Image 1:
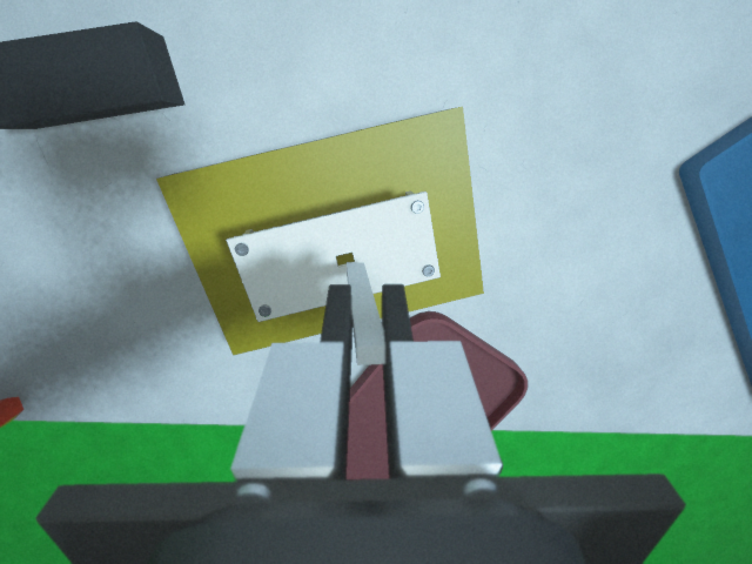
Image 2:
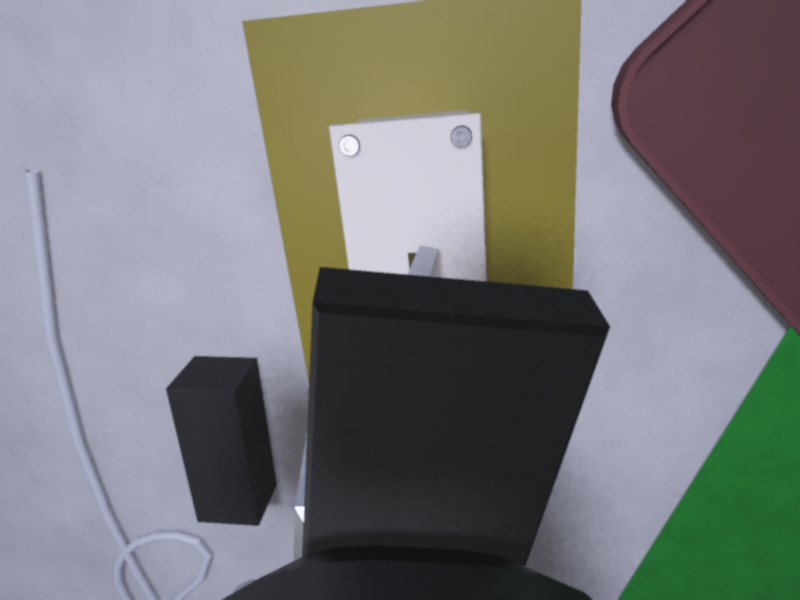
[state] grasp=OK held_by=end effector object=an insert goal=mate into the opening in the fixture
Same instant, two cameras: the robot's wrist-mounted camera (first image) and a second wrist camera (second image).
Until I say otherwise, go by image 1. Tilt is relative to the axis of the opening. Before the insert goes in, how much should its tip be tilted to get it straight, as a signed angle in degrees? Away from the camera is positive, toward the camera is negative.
-3.2°
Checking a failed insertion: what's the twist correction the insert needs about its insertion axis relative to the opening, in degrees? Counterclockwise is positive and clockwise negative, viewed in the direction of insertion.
12.6°
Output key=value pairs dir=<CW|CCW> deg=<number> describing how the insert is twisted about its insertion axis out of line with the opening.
dir=CW deg=12.6
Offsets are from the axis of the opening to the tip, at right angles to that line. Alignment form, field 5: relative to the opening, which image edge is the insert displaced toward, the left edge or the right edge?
Right edge
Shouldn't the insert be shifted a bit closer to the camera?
Yes
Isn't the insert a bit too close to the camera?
No
